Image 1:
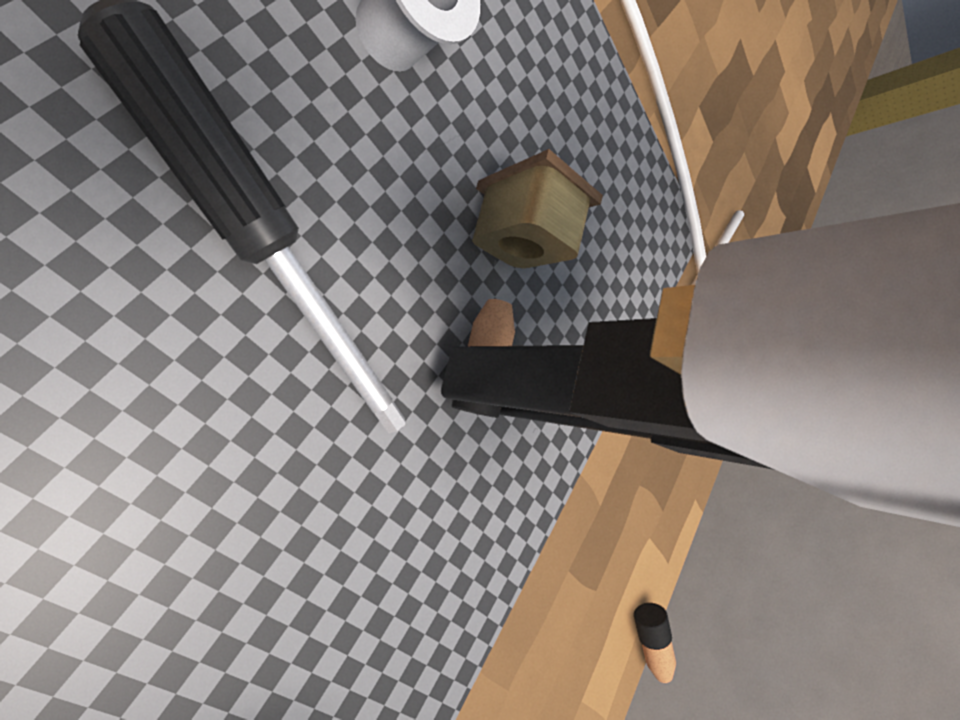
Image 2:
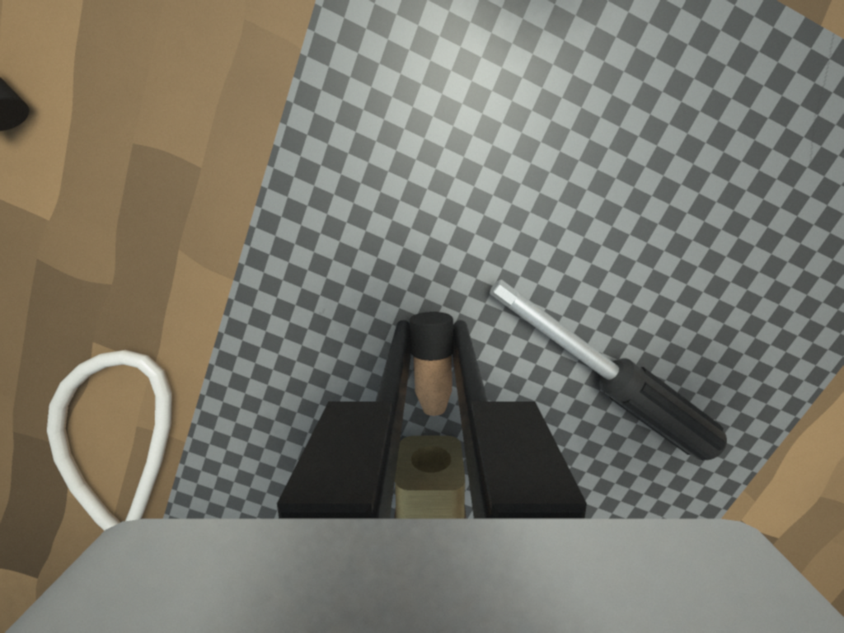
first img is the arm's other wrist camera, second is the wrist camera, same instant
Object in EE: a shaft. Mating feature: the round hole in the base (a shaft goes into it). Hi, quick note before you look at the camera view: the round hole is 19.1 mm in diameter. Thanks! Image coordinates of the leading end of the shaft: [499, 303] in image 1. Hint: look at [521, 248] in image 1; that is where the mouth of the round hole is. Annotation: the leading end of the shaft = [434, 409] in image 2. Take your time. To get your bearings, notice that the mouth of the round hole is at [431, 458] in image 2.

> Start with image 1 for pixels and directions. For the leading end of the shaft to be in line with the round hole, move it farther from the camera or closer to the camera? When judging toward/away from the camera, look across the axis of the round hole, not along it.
closer
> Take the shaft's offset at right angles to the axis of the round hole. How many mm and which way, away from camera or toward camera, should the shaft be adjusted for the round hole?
1 mm toward the camera.
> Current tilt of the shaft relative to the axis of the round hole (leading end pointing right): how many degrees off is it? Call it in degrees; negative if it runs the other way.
-1
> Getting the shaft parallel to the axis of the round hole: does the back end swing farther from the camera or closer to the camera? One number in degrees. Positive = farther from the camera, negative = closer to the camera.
-1
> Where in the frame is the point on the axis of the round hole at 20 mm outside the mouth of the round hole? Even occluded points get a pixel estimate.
[509, 293]
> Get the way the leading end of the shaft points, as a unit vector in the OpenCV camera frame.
[0.22, -0.96, 0.15]
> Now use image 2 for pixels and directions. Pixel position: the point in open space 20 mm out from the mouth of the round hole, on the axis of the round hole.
[431, 421]
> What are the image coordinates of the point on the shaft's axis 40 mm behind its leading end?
[431, 327]
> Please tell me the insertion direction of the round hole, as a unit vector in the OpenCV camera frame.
[0.00, 0.96, 0.28]
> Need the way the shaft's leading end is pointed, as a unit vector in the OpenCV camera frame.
[0.03, 0.96, 0.28]
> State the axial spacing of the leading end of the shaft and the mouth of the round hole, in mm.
24 mm
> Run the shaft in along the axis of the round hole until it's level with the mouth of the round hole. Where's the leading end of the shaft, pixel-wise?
[434, 454]
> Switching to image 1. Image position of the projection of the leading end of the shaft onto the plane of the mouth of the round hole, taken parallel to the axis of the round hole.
[513, 247]
